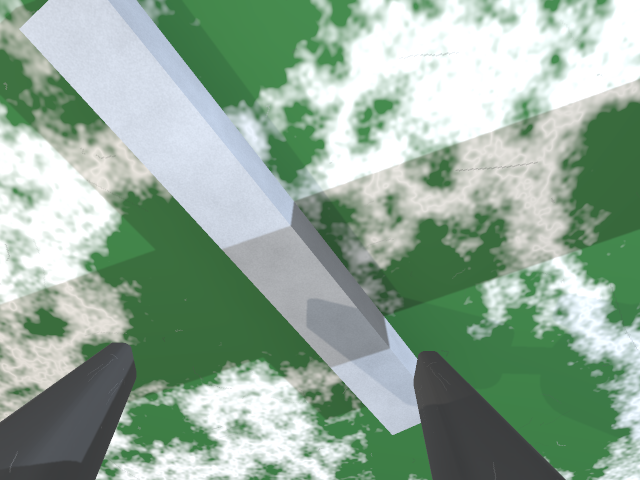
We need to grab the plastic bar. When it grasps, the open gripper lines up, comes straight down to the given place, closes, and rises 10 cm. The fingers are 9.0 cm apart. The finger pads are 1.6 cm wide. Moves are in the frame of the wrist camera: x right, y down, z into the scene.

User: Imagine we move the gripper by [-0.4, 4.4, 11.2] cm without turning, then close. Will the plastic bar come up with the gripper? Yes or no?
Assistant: No

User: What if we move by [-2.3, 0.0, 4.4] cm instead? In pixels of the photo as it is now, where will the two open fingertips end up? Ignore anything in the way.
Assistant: [122, 332] and [339, 338]
